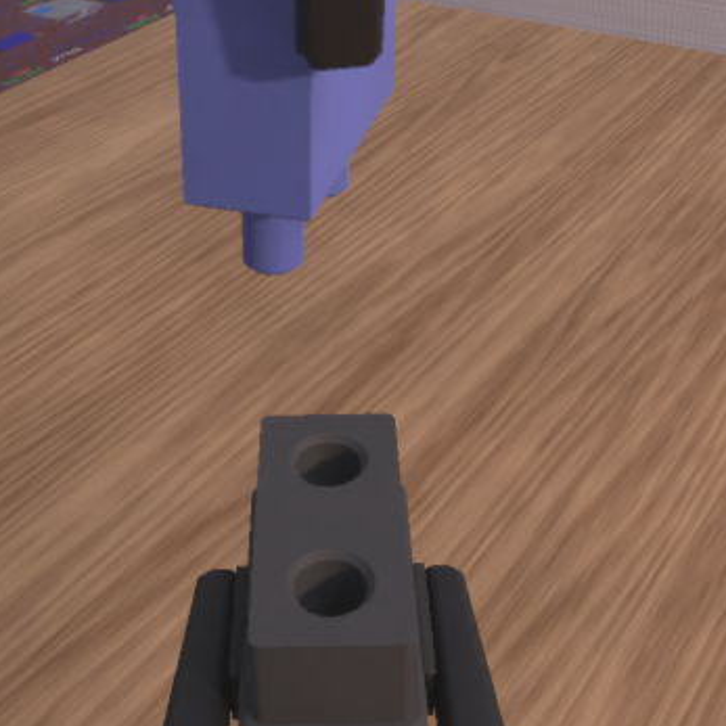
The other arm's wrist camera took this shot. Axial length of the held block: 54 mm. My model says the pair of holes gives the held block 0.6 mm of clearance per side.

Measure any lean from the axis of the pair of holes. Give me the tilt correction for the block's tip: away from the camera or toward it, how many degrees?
Away from the camera, 2°
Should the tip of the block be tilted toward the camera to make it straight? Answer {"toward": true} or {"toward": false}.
{"toward": false}
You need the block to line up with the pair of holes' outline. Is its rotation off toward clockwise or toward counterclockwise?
It's off toward clockwise.
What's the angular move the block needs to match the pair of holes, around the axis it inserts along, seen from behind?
16 degrees counterclockwise
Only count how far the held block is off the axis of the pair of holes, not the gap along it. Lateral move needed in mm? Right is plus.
2.6 mm
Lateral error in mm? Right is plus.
-2.6 mm
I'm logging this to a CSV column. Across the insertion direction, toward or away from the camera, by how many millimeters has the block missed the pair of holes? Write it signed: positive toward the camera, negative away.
-19.1
